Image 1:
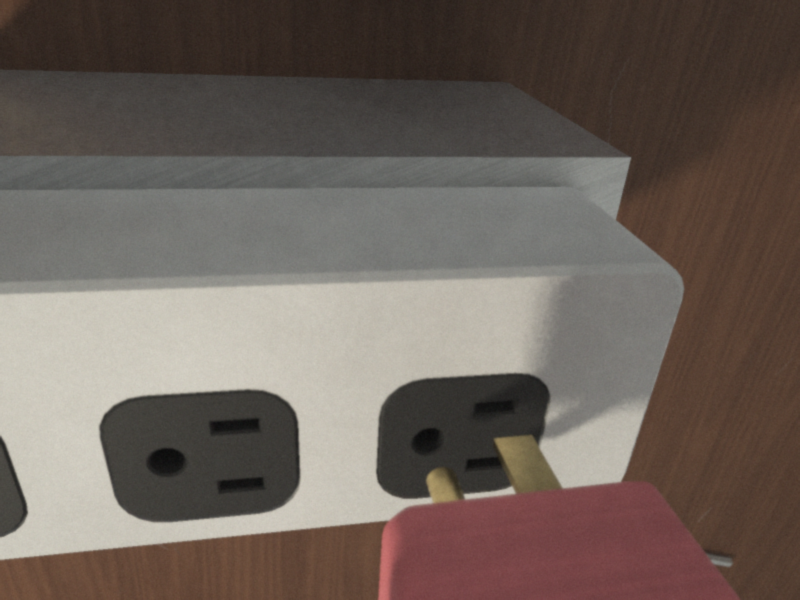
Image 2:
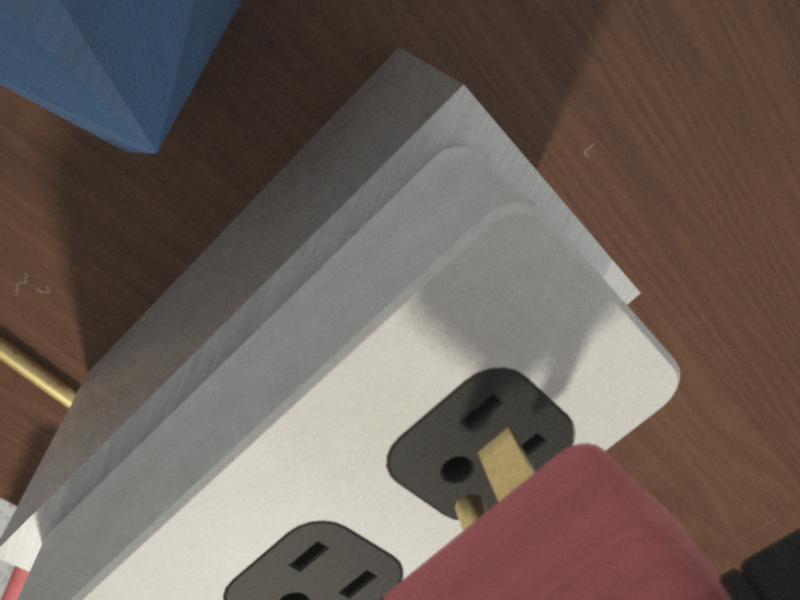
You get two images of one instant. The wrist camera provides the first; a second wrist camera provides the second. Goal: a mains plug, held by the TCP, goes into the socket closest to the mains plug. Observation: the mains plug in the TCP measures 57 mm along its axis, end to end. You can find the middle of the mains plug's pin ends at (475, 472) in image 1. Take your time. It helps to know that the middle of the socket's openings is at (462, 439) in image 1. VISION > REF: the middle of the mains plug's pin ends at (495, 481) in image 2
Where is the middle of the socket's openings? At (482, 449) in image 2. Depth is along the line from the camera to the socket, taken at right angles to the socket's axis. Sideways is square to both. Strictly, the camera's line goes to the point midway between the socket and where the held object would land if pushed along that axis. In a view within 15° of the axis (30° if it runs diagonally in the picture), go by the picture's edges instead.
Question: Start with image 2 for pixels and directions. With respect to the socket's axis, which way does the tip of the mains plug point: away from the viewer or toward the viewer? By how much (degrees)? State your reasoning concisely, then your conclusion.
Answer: If it were straight, the mains plug would be seen about 47° from end-on
It's seen about 45° from end-on
Its tail end leans 47 - 45 = 2° toward the viewer, so its tip points away from the viewer
So: 2 degrees away
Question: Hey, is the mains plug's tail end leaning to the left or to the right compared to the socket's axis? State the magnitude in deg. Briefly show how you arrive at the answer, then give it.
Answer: Tip at (495, 481)
20 mm back along its center line: (539, 583)
If it were straight, that would be at (539, 587)
The difference has a component of 1.9 px to the right
At about 7.5 px/mm, that's 1.9 / 7.5 = 0.3 mm
Its tail end leans asin(0.3 / 20) = 1° that way, so its tip points to the left
So: 1 degree right
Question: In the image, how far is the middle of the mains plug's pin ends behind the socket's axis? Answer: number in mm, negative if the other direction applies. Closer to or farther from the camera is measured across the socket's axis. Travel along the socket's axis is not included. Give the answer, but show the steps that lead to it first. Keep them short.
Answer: Image 2: tip at (495, 481), socket at (482, 449)
Image 1: tip at (475, 472), socket at (462, 439)
Let g be the gap along the axis, d the offset away from image 2's camera, and s the offset to the right in image 2
s ≈ 0.0 mm
In image 2 it looks 5.4 mm out along the axis: 0.69 g + 0.72 d = 5.4
In image 1 it looks 0.1 mm across the axis (right is positive): -0.69 d + 0.72 s = 0.1
Solving: g = 8.0 mm, d = -0.1 mm
So: -0.1
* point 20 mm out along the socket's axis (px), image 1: (498, 535)
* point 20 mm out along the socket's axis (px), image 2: (520, 541)
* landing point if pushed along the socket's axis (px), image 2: (482, 448)
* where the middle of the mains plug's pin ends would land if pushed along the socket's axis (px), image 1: (463, 438)
